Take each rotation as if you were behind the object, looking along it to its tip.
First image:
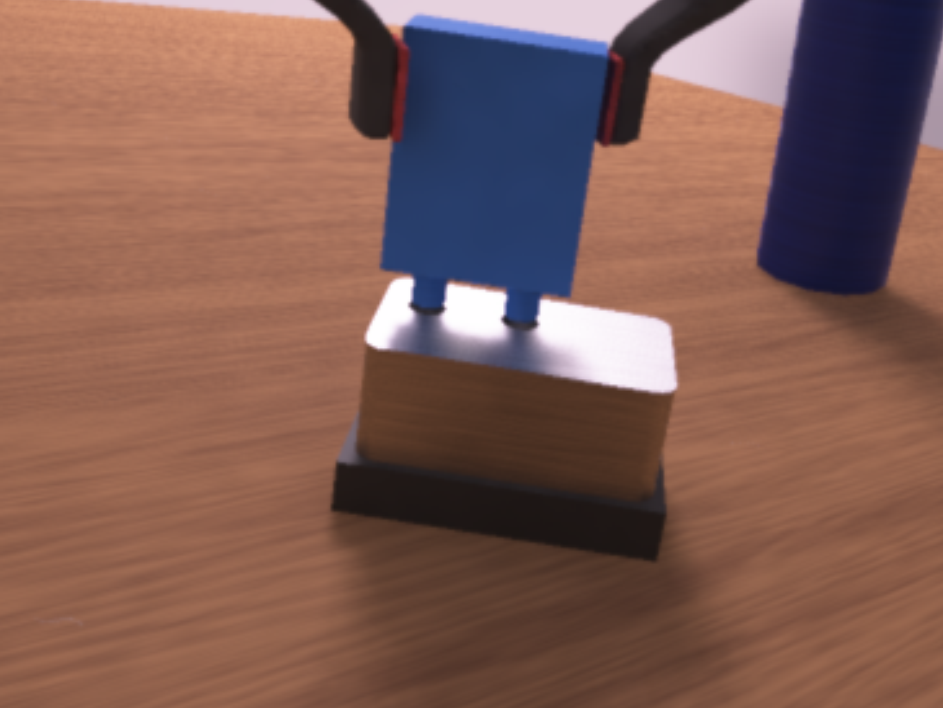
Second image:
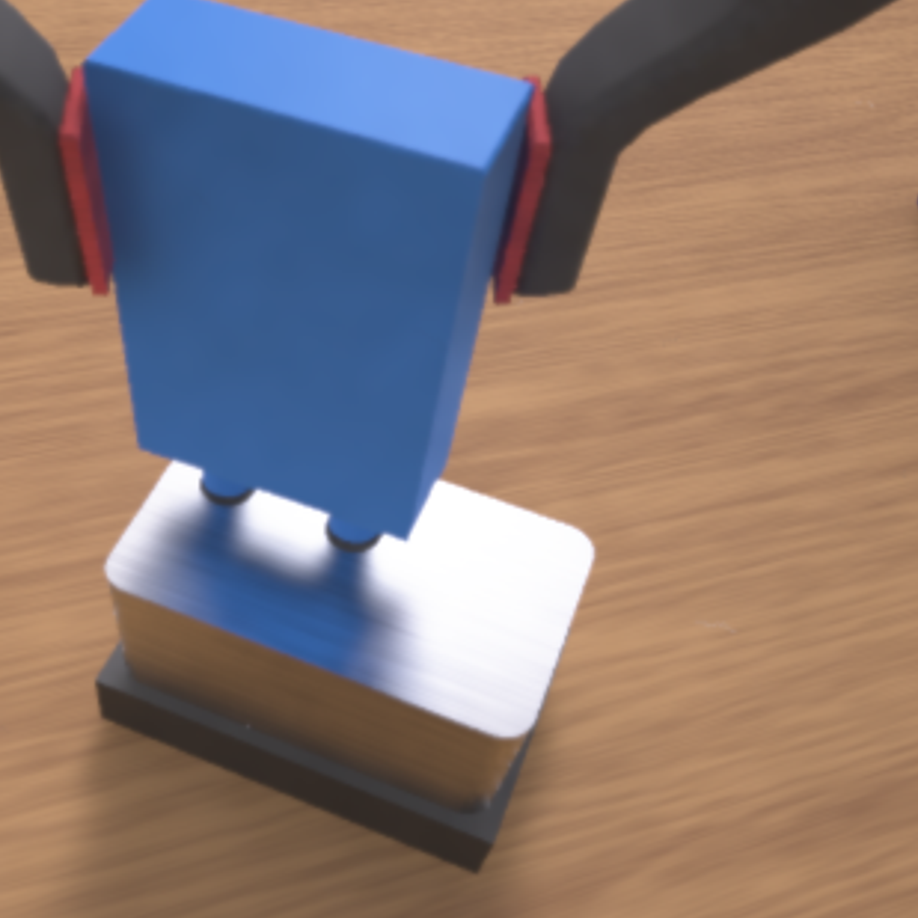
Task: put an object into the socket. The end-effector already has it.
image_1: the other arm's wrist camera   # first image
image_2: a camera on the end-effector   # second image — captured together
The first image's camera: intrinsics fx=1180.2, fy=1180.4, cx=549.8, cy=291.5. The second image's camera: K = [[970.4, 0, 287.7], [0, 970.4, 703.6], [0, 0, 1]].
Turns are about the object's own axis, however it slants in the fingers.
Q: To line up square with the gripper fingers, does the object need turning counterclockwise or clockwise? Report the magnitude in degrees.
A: counterclockwise, 22 deg

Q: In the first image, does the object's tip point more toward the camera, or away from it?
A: away
